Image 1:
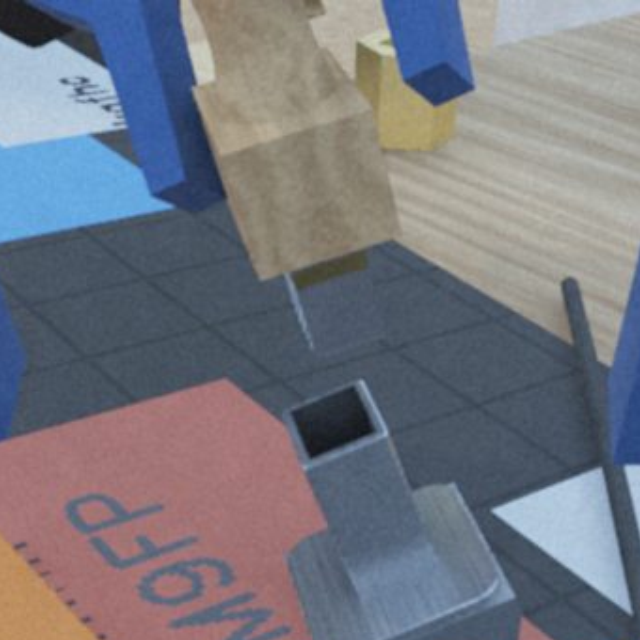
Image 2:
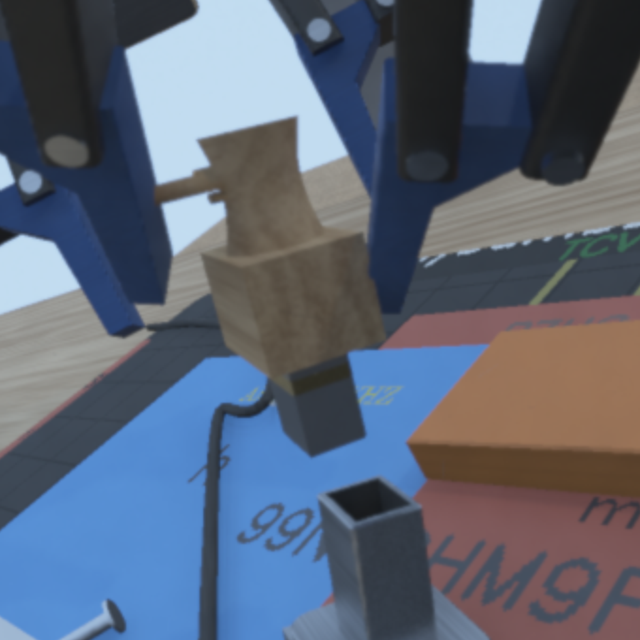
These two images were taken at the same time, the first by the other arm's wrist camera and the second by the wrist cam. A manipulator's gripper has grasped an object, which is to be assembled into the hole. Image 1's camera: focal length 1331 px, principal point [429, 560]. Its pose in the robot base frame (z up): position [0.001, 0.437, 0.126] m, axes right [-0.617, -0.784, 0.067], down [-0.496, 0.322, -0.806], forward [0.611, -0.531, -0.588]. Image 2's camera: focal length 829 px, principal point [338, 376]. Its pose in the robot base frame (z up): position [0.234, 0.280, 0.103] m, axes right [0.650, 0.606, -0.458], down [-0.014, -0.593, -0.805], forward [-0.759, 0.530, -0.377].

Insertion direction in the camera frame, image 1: [0.28, 0.71, 0.64]
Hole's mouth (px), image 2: [367, 499]
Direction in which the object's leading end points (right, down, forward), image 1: [0.20, 0.75, 0.63]
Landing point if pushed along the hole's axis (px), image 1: [370, 403]
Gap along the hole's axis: 12.9 mm

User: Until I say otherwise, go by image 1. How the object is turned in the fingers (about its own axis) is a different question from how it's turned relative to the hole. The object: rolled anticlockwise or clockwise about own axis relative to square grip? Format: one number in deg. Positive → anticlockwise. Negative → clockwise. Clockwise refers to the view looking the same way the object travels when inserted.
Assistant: 22

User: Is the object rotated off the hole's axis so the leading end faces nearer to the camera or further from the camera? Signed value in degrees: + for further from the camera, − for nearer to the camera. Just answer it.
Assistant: 0

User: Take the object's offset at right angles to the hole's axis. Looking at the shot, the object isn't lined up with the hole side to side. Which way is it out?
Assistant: Right
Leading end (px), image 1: [340, 326]
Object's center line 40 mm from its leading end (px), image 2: [261, 185]

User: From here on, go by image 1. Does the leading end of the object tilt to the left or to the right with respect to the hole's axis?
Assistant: Left

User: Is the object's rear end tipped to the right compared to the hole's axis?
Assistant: Yes
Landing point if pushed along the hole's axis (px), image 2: [335, 510]
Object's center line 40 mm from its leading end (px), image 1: [257, 25]
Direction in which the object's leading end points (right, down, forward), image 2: [0.22, 0.92, 0.31]
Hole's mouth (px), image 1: [332, 421]
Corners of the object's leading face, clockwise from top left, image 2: [285, 435], [336, 417], [365, 438], [311, 458]

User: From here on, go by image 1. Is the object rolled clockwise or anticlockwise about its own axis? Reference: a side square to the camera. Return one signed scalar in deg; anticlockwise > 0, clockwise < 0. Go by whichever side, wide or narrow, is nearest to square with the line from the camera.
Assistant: 5
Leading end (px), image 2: [324, 436]
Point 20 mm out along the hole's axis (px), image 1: [282, 300]
